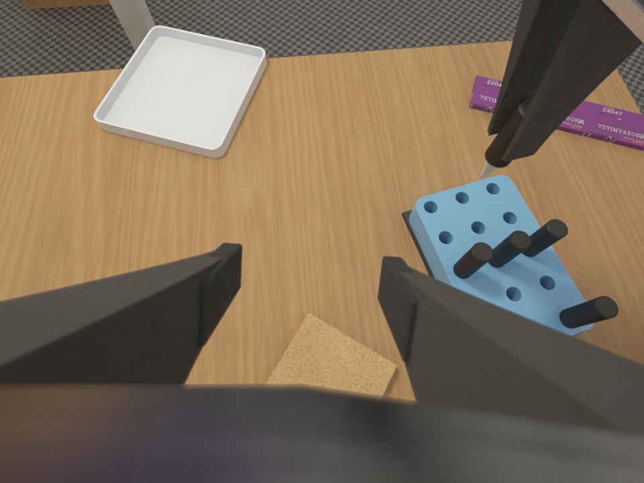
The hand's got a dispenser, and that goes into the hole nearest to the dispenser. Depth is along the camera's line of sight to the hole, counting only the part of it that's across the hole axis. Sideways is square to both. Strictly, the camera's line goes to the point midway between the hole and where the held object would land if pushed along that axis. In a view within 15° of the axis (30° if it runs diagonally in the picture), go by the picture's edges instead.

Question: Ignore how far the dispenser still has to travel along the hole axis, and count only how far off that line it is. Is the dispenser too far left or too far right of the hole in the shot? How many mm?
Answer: Left, 5.6 mm
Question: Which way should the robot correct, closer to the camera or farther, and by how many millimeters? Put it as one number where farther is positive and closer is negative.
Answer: -3.1 mm
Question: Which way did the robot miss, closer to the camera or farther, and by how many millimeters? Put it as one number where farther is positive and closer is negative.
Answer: +3.1 mm
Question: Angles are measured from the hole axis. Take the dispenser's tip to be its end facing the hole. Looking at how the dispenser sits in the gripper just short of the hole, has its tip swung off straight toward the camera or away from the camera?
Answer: Its tip has swung 2° away from the camera.
